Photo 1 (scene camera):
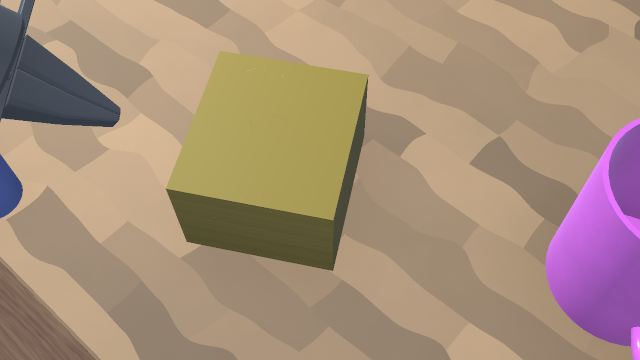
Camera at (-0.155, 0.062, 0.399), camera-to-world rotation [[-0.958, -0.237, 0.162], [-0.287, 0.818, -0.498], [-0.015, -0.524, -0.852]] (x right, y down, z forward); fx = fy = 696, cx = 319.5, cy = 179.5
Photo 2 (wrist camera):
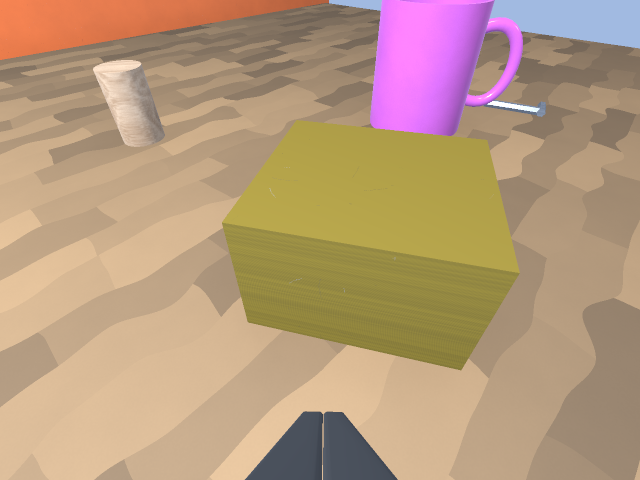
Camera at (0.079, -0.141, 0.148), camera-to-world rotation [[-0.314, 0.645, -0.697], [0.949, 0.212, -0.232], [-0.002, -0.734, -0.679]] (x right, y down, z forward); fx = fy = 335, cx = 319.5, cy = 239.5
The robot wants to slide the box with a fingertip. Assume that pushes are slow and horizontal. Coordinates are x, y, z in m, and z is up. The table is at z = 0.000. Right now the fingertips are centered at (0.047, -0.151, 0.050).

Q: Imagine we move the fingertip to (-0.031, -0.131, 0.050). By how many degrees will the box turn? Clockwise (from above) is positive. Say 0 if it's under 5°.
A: -17

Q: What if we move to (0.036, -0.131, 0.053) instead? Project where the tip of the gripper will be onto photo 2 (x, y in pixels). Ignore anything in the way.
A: (405, 400)

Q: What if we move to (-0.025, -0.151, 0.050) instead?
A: (376, 247)

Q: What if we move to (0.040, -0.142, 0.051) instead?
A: (362, 405)
